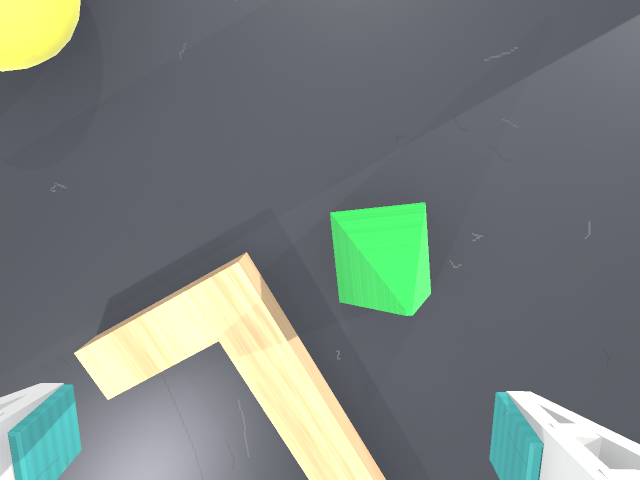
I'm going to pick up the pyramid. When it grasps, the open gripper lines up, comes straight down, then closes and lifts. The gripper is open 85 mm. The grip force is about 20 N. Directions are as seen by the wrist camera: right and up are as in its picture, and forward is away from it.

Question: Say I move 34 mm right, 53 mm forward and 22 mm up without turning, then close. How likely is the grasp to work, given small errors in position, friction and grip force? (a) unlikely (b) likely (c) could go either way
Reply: b

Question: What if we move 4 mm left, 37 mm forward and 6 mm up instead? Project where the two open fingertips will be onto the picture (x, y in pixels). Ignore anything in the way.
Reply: (138, 344) and (426, 348)

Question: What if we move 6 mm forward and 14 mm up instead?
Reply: (93, 341) and (480, 347)

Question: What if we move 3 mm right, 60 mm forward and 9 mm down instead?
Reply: (185, 370) and (429, 374)
